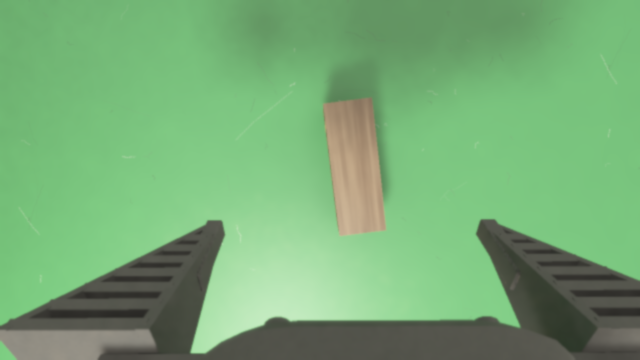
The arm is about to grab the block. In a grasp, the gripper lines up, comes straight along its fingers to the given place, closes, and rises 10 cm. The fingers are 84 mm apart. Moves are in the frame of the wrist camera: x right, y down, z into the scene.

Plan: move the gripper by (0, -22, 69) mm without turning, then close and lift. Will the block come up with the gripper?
Yes
